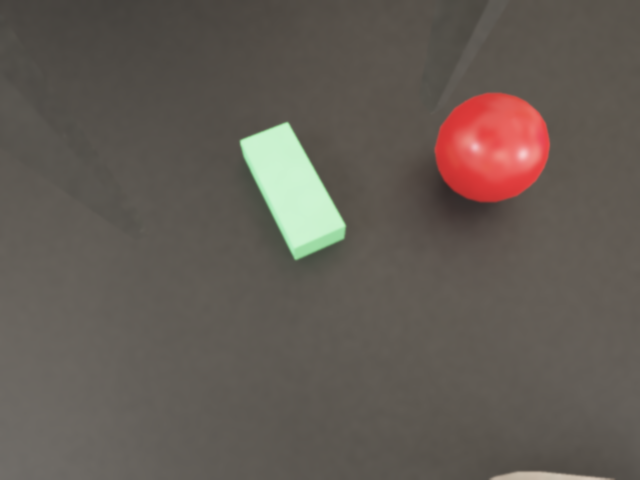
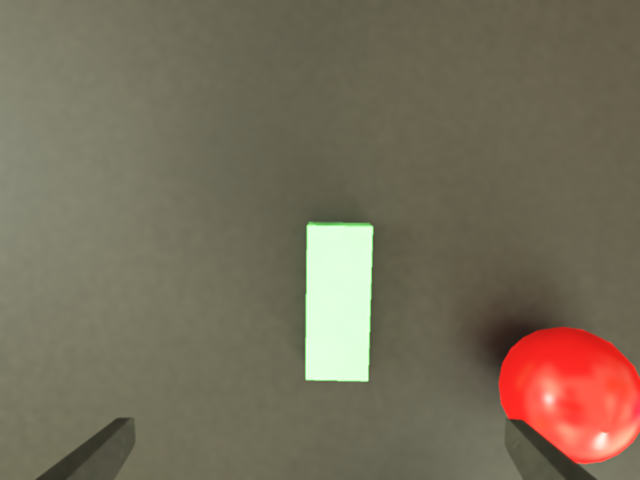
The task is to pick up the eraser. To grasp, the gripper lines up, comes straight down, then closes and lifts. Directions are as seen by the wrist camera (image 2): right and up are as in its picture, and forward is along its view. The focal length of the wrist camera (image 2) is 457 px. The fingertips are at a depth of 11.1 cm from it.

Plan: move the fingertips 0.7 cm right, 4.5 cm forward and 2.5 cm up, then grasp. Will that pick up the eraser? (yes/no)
yes

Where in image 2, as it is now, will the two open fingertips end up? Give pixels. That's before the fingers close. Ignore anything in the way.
[208, 301] and [471, 301]
